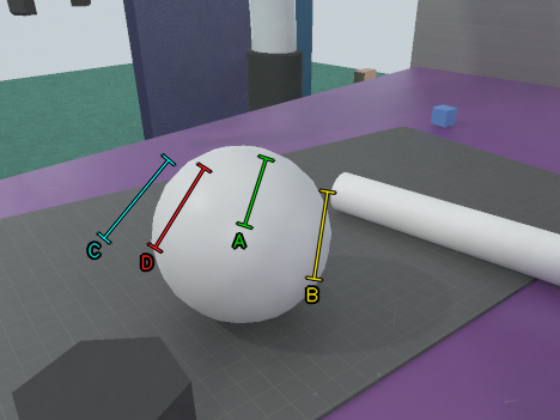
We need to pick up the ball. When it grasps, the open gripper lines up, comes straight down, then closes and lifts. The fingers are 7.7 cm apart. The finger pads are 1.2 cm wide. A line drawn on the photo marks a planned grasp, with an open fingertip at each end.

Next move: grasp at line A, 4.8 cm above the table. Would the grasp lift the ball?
No.
